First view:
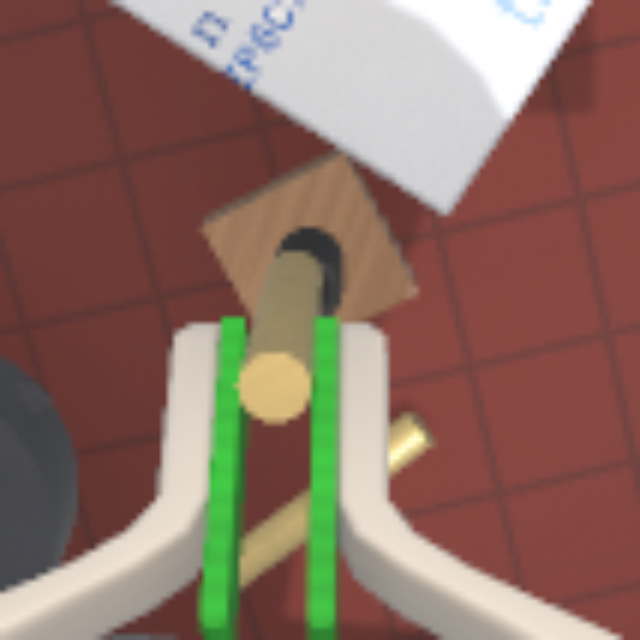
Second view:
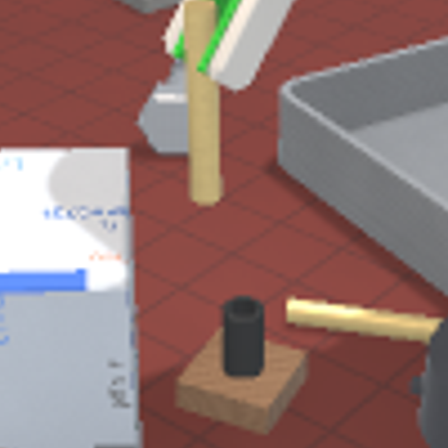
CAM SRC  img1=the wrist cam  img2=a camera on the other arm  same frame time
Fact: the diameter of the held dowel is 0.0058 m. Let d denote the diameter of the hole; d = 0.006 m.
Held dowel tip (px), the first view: [294, 277]
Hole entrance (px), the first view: [305, 291]
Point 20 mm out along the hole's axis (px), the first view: [298, 338]
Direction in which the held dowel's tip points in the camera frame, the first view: [0.00, -0.11, 0.99]
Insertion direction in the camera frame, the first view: [0.00, -0.14, 0.99]
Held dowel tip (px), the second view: [206, 196]
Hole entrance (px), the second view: [243, 307]
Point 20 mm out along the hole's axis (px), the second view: [244, 225]
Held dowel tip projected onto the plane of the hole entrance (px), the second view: [207, 322]
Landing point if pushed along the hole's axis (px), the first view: [305, 215]

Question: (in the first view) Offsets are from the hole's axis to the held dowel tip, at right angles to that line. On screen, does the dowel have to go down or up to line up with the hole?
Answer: Down

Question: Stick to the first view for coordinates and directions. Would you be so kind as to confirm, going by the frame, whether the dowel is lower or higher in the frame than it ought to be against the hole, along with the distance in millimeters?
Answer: Higher, 9.5 mm

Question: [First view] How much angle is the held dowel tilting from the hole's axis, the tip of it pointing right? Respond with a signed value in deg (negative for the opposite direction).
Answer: -0.2
